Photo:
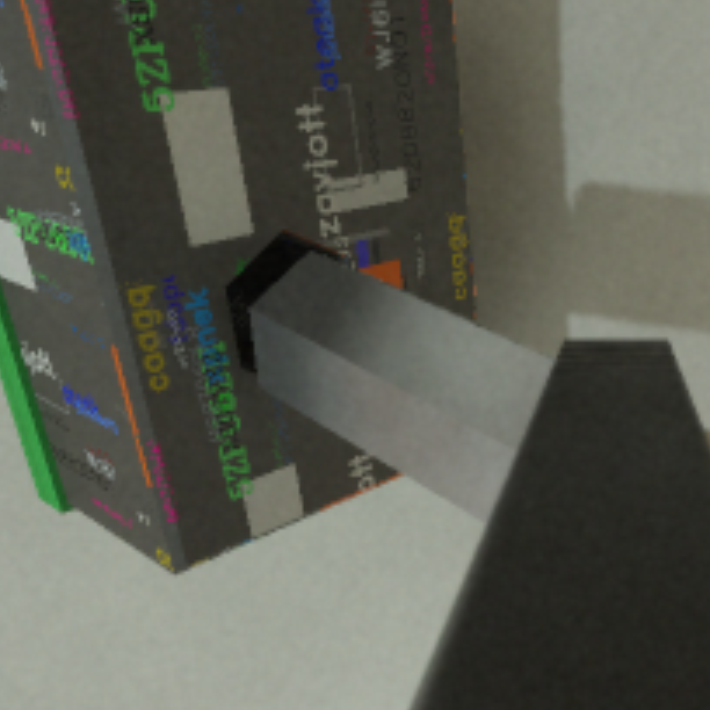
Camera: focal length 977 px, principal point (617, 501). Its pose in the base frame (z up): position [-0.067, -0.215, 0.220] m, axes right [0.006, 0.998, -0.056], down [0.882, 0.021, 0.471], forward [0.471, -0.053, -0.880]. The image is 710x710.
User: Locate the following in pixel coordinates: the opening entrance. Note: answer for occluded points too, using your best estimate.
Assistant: (297, 311)

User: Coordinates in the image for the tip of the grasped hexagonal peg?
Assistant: (313, 328)

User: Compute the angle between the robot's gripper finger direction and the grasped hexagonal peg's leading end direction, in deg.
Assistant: 49.8 degrees

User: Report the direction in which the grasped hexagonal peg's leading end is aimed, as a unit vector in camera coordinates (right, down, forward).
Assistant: [-0.76, -0.40, 0.52]

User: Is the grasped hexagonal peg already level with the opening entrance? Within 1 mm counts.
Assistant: no

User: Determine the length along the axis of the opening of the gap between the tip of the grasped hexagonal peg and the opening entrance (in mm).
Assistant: 5.9 mm

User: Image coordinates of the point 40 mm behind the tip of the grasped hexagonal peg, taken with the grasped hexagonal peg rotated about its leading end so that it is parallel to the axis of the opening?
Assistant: (475, 382)

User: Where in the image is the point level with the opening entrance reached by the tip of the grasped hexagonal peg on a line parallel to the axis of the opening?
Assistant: (293, 321)

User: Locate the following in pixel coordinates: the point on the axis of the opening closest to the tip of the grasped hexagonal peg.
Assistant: (317, 318)

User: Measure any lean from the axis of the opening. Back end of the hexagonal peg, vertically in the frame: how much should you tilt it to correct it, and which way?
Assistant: 6.0°, up

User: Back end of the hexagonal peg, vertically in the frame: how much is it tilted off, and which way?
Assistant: 6.0°, down

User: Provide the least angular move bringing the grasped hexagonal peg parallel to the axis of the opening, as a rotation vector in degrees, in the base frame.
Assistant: [0, -4, 5]

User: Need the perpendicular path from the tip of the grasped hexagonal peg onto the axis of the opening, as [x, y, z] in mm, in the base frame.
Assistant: [-1.4, 0.7, -0.9]

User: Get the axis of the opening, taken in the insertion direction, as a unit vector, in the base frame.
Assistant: [0.00, -0.80, -0.60]

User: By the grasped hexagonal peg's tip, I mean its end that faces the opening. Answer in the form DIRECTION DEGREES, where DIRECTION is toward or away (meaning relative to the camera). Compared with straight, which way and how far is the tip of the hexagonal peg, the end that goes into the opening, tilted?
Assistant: toward 2.9

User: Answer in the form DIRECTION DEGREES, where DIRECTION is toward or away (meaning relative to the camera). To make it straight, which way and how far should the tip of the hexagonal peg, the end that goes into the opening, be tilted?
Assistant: away 2.9

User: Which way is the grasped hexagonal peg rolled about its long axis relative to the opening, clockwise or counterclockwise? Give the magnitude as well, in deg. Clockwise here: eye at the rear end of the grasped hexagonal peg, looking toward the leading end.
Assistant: 0.0 degrees

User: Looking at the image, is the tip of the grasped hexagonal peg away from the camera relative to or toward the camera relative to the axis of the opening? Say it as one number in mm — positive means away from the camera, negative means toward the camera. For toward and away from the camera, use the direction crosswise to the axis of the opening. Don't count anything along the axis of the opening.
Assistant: -0.2

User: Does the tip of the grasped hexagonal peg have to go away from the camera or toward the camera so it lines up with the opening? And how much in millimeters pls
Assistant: away, 0.2 mm

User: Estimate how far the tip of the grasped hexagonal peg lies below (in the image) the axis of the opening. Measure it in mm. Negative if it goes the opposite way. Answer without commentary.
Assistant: +1.8
